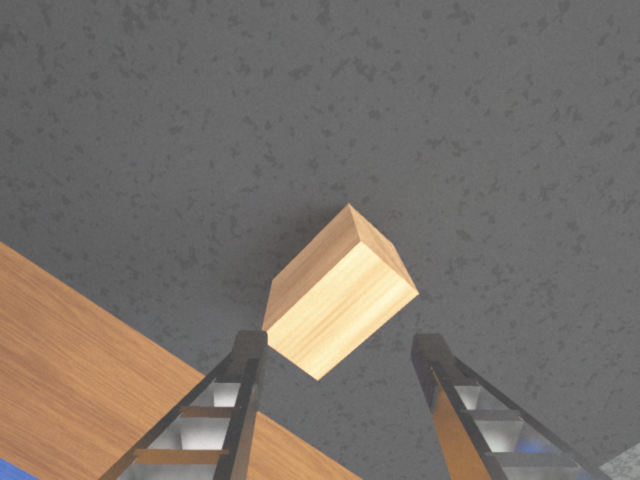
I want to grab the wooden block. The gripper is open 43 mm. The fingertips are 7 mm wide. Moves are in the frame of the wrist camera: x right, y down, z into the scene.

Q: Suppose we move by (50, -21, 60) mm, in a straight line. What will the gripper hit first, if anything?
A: The wooden block

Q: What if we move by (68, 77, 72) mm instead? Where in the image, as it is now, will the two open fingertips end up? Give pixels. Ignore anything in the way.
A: (427, 457) and (513, 458)

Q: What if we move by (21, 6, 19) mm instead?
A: (335, 344) and (456, 346)

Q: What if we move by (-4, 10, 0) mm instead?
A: (255, 376) and (398, 378)

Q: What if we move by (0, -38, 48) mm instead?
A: (283, 223) and (383, 225)

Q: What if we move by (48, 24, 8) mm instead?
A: (420, 410) and (552, 411)

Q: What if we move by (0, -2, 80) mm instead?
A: (290, 296) and (373, 298)

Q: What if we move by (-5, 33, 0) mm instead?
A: (253, 452) and (396, 453)

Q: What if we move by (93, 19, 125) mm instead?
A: (440, 318) and (507, 319)
